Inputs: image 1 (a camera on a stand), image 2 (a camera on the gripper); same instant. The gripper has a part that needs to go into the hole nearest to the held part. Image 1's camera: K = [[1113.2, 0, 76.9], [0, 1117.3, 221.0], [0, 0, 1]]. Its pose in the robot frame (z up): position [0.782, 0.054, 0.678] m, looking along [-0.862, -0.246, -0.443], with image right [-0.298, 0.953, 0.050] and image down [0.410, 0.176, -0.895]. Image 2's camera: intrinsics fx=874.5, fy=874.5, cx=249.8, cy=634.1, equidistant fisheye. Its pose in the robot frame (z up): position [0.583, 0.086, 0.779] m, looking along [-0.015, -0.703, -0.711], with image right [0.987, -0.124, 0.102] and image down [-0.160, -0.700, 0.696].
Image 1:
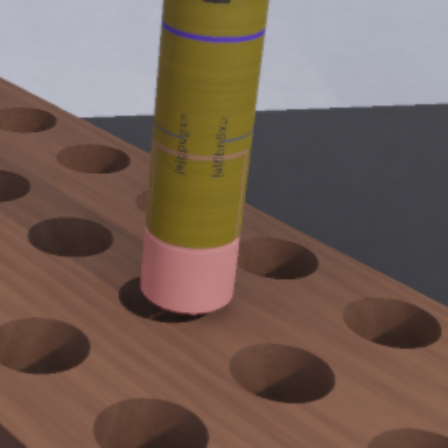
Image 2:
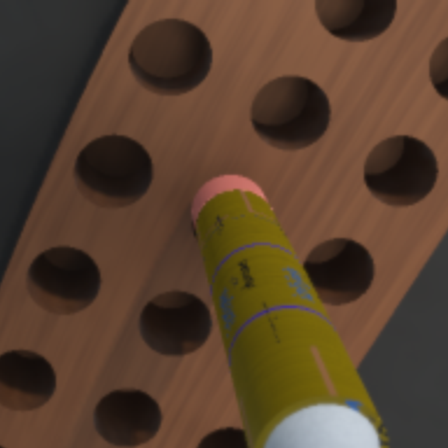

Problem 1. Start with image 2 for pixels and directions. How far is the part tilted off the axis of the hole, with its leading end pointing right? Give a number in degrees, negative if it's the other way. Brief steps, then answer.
Leading end at (229, 209)
50 mm back along its center line: (256, 279)
If it were straight, that would be at (250, 280)
The difference has a component of 6.3 px right
At about 5.19 px/mm, that's 6.3 / 5.19 = 1.2 mm
Its tail end leans asin(1.2 / 50) = 1° that way, so its leading end points left
So: -1
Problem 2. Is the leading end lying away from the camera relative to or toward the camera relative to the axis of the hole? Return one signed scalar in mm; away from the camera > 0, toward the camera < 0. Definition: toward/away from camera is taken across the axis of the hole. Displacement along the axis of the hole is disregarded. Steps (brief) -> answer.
Image 2: leading end at (229, 209), hole at (230, 221)
Image 1: leading end at (186, 292), hole at (165, 297)
Let g be the gap along the axis, d the offset away from image 2's camera, and s the offset to the right in image 2
s ≈ 0.6 mm
In image 2 it looks -3.1 mm out along the axis: 0.31 g + 0.95 d = -3.1
In image 1 it looks 1.5 mm out along the axis: 0.87 g + 0.03 d - 0.5 s = 1.5
Solving: g = 2.2 mm, d = -4.0 mm
So: -4.0
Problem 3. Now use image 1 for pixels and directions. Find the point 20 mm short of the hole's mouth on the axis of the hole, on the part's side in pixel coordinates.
(174, 207)
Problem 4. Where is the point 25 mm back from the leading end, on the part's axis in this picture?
(197, 177)
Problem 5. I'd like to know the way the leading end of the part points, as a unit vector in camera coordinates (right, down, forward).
[-0.04, 0.88, 0.46]
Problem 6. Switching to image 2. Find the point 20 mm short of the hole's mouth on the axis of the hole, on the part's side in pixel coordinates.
(237, 246)
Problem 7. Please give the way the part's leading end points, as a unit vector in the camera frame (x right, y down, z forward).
[-0.13, -0.69, 0.71]
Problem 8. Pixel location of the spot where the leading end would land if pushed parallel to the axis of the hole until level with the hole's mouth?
(228, 206)
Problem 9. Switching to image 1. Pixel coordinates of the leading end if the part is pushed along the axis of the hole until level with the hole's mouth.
(185, 301)
